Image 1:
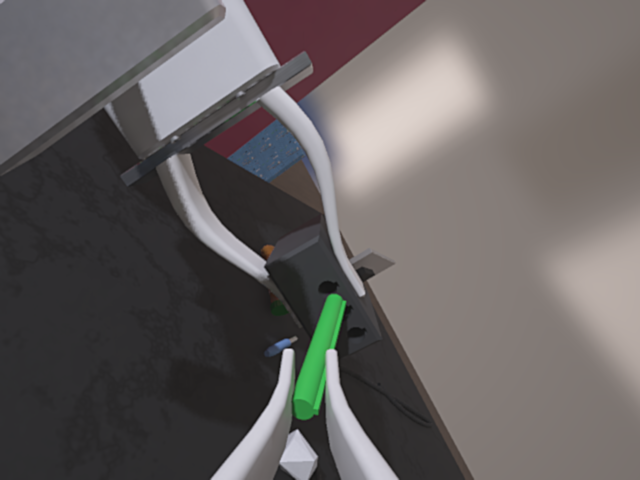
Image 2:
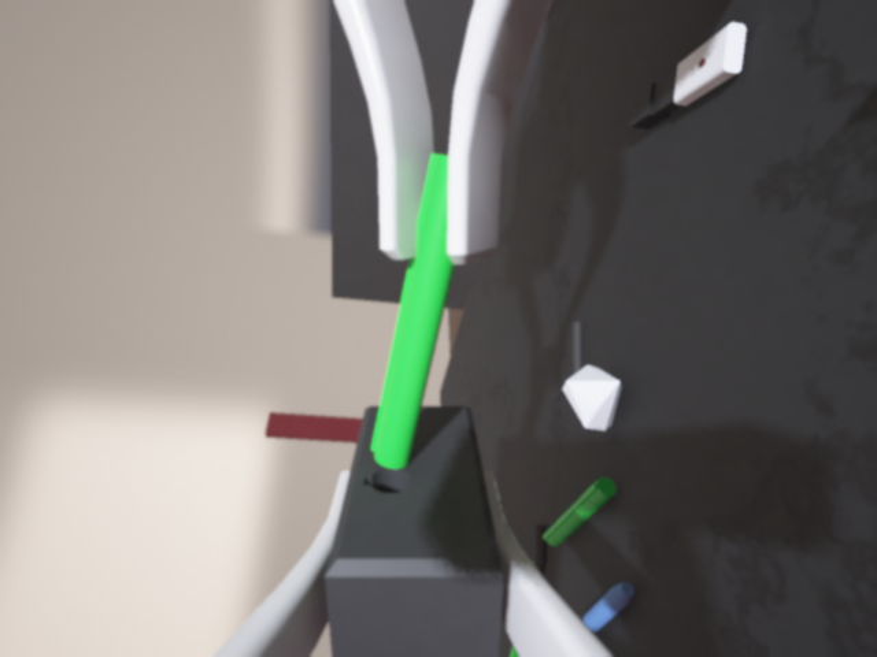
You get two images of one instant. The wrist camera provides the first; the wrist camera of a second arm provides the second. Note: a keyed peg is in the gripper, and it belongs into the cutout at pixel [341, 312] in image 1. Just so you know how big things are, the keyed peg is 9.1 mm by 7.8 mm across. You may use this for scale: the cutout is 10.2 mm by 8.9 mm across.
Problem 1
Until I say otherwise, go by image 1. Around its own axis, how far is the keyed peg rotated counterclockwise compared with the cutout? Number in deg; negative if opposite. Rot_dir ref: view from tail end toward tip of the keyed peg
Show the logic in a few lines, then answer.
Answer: Across its tip, its midline runs from (325, 300) to (344, 302)
Matched to the cutout, that would run from (326, 305) to (343, 298)
So it's rolled about 31° clockwise
Answer: -31
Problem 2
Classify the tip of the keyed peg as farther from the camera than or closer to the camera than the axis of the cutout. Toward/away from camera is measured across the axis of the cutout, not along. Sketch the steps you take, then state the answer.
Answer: Image 1: tip at (334, 301), cutout at (341, 312)
Image 2: tip at (391, 458), cutout at (394, 446)
Let g be the gap along the axis, d the offset away from image 1's camera, and s the offset to the right in image 1
s ≈ -3.0 mm
In image 1 it looks -5.3 mm out along the axis: 0.43 g + 0.9 d + 0.02 s = -5.3
In image 2 it looks -2.6 mm out along the axis: 0.85 g + 0.46 d + 0.26 s = -2.6
Solving: g = 1.4 mm, d = -6.5 mm
Answer: Closer
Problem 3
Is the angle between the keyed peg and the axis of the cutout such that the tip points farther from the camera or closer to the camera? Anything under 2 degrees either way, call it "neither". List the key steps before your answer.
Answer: Tip at (334, 301)
50 mm back along its center line: (311, 375)
If it were straight, that would be at (338, 363)
The difference has a component of 13.2 px farther from the camera
At about 2.67 px/mm, that's 13.2 / 2.67 = 4.9 mm
Its tail end leans asin(4.9 / 50) = 6° that way, so its tip points closer to the camera
Answer: Closer
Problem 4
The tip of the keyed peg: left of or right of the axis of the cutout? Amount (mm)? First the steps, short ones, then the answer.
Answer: Tip at (334, 301), cutout at (341, 312)
Gap along the axis ≈ 1.4 mm
Pushed straight in, it lands at (334, 300)
Its miss has a component of 6.3 px left
Scale that way ≈ 2.14 px/mm
Offset = 6.3 / 2.14 = 2.9 mm
Answer: 2.9 mm left
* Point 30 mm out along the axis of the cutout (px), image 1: (345, 346)
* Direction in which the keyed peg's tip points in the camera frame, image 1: [0.22, -0.35, 0.91]
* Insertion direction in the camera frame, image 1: [0.05, -0.25, 0.97]
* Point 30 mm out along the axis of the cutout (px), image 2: (391, 327)
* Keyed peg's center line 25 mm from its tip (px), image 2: (414, 356)
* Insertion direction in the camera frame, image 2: [0.00, 0.94, 0.33]
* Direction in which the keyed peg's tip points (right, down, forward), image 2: [-0.21, 0.93, 0.31]
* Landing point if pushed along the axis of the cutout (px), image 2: (392, 463)
